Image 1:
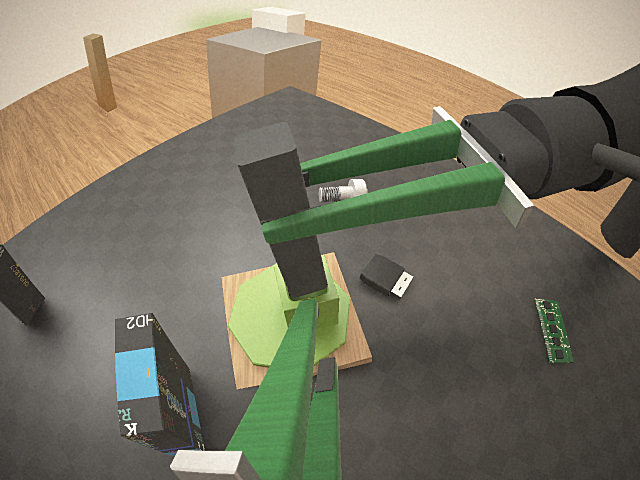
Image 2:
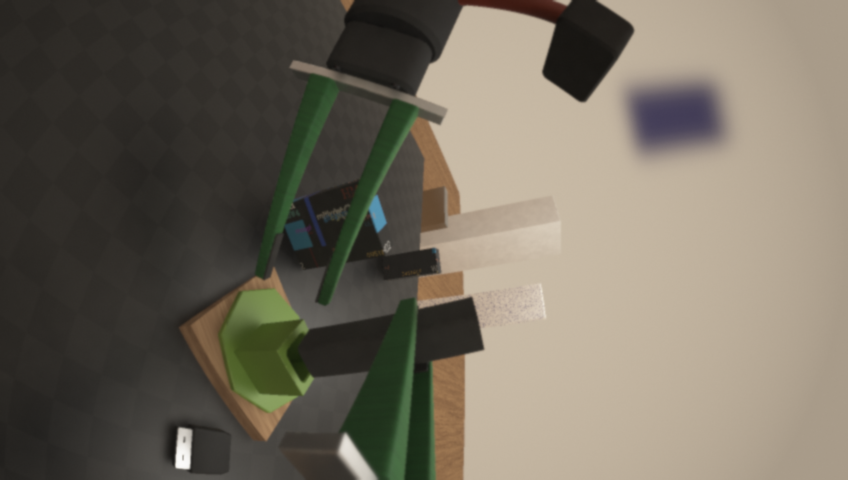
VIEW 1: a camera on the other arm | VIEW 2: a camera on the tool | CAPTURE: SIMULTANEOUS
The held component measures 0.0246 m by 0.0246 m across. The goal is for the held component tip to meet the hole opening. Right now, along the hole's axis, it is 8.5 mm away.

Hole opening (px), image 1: [305, 281]
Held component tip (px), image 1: [305, 277]
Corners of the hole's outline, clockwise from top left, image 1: [283, 270], [318, 262], [328, 292], [290, 301]
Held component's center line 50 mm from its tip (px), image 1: [289, 226]
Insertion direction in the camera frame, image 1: [0.03, 0.64, 0.77]
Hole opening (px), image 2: [303, 356]
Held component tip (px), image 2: [311, 353]
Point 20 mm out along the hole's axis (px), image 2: [328, 355]
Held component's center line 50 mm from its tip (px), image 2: [386, 341]
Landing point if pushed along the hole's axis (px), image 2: [301, 353]
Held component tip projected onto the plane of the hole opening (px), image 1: [306, 284]

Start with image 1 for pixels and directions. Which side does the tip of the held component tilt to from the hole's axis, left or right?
Right

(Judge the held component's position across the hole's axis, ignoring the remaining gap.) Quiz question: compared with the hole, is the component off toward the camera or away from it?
Toward it

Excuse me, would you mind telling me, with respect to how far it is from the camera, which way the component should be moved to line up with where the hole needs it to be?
Farther from the camera

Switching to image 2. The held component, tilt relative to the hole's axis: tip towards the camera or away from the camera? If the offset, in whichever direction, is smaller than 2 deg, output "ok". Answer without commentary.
Towards

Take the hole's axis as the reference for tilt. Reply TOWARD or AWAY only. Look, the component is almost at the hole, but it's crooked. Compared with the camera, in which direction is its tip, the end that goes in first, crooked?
TOWARD
